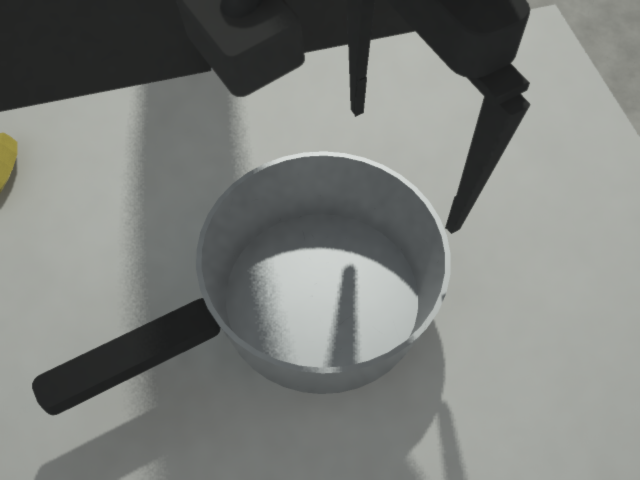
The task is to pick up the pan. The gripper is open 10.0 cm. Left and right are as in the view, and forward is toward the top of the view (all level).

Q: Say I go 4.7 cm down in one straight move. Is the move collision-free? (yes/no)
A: no
